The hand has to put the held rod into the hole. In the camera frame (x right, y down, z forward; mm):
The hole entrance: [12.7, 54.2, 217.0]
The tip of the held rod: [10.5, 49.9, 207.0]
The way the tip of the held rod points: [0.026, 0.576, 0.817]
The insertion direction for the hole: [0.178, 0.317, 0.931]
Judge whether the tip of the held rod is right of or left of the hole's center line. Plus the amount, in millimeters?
0.3 mm left
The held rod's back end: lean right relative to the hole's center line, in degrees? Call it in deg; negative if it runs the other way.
8.3
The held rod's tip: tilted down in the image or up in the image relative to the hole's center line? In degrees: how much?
16.3° down
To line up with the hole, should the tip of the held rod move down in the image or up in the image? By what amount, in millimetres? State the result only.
0.8 mm down
